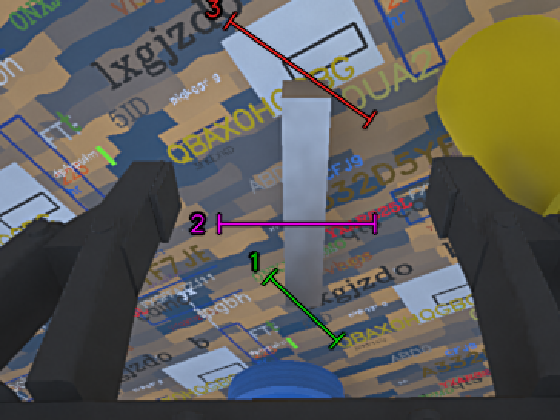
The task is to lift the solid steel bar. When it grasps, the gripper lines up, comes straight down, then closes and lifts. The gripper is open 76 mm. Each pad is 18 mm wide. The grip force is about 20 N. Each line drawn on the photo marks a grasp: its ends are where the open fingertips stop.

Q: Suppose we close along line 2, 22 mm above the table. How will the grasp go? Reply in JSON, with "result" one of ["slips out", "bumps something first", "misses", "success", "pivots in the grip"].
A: {"result": "misses"}
